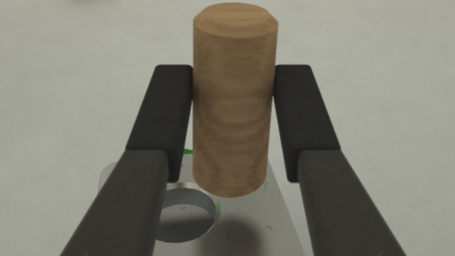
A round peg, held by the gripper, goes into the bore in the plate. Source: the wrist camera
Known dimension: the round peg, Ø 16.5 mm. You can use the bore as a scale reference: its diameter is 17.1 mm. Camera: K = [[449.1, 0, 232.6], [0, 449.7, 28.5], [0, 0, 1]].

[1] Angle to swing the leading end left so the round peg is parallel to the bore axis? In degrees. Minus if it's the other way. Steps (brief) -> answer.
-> Leading end at [229, 176]
30 mm back along its center line: [234, 55]
If it were straight, that would be at [228, 54]
The difference has a component of 5.5 px right
At about 4.98 px/mm, that's 5.5 / 4.98 = 1.1 mm
Its back end leans asin(1.1 / 30) = 2° that way, so its leading end points left
So: -2
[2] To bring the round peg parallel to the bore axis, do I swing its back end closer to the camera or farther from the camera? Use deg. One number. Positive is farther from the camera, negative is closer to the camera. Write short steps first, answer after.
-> If it were straight, the round peg would be seen about 51° from end-on
It's seen about 50° from end-on
Its back end leans 51 - 50 = 1° closer to the camera, so its leading end points farther from the camera
So: +1
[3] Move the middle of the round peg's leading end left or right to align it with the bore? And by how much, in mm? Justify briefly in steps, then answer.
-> Leading end at [229, 176], bore at [179, 210]
Gap along the axis ≈ 8.6 mm
Pushed straight in, it lands at [229, 207]
Its miss has a component of 50.1 px right
Scale that way ≈ 4.36 px/mm
Offset = 50.1 / 4.36 = 11.5 mm
So: 11.5 mm left
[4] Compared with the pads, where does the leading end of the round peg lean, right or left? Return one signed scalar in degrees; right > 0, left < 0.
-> -2
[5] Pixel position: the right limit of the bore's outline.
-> [216, 207]
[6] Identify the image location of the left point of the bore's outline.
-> [141, 212]
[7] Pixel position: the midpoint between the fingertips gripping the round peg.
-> [233, 79]
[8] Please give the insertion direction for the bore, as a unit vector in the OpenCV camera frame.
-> [0.00, 0.94, 0.35]
